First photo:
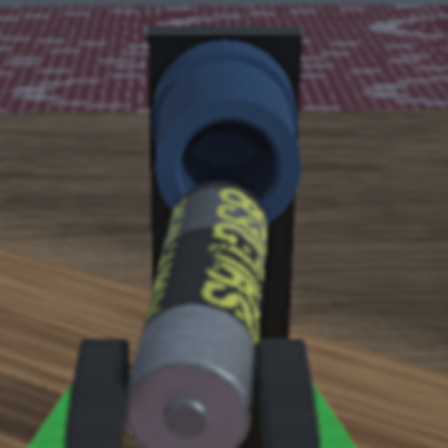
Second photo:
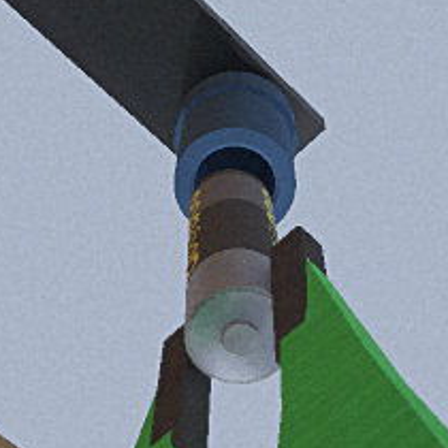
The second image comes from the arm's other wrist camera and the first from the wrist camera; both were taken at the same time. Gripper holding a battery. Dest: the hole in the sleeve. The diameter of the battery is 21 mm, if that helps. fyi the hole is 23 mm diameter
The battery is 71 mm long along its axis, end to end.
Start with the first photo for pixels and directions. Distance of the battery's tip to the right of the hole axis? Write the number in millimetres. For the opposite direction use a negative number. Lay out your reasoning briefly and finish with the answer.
Tip at (219, 224), hole at (228, 168)
Gap along the axis ≈ 24.0 mm
Pushed straight in, it lands at (217, 183)
Its miss has a component of 12.0 px to the left
Scale that way ≈ 4.18 px/mm
Offset = 12.0 / 4.18 = 2.9 mm
Final answer: -2.9
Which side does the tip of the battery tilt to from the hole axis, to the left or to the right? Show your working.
Tip at (219, 224)
50 mm back along its center line: (197, 348)
If it were straight, that would be at (225, 339)
The difference has a component of 27.7 px to the left
At about 5.61 px/mm, that's 27.7 / 5.61 = 4.9 mm
Its back end leans asin(4.9 / 50) = 6° that way, so its tip points to the right
Final answer: Right
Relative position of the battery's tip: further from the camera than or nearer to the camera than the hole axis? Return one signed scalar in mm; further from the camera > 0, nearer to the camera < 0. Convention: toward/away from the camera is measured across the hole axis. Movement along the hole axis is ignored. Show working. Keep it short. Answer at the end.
The first photo: tip at (219, 224), hole at (228, 168)
The second photo: tip at (230, 207), hole at (234, 185)
Let g be the gap along the axis, d the offset away from the first photo's camera, and s the offset to the right in the first photo
s ≈ -2.9 mm
In the first photo it looks 12.0 mm out along the axis: 0.36 g + 0.93 d + 0.01 s = 12.0
In the second photo it looks 5.8 mm out along the axis: 0.41 g - 0.58 d + 0.7 s = 5.8
Solving: g = 24.2 mm, d = 3.6 mm
Final answer: 3.6
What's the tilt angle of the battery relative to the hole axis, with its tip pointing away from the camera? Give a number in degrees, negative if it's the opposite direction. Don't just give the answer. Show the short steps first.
If it were straight, the battery would be seen about 24° from end-on
It's seen about 27° from end-on
Its back end leans 27 - 24 = 3° further from the camera, so its tip points nearer to the camera
Final answer: -3
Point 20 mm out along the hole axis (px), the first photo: (231, 201)
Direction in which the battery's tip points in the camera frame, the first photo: [0.10, -0.47, 0.88]
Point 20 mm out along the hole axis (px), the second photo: (234, 216)
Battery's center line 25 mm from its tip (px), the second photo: (233, 244)
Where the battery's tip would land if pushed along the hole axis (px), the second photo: (231, 170)
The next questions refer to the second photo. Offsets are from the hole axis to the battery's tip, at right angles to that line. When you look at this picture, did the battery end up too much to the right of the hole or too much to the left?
left
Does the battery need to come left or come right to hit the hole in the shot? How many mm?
Right, 1.0 mm
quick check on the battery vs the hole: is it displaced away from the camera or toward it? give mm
toward the camera, 4.5 mm
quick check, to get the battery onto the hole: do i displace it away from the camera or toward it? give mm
away from the camera, 4.5 mm
